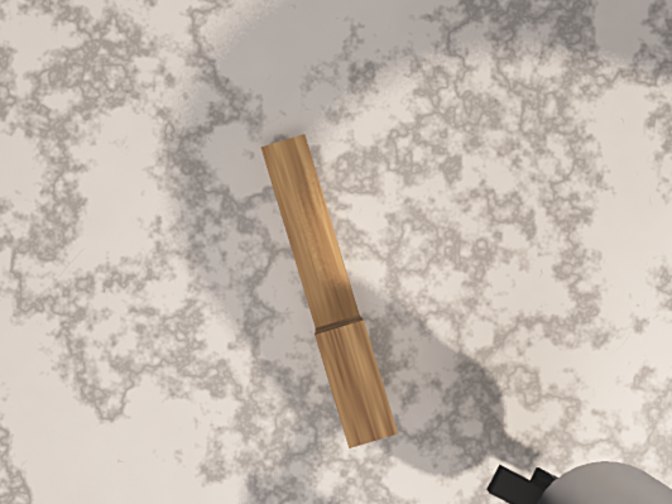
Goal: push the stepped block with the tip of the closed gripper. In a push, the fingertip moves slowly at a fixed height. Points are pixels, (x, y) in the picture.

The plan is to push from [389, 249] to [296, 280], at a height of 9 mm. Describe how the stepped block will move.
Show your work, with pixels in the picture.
In the picture, it goes mostly left.
The center of mass is at [340, 331].
The push's line passes above the center of mass.
Pushing left, above the center of mass, turns it counterclockwise.
Answer: It slides, and turns counterclockwise by about 30° (seen from above).
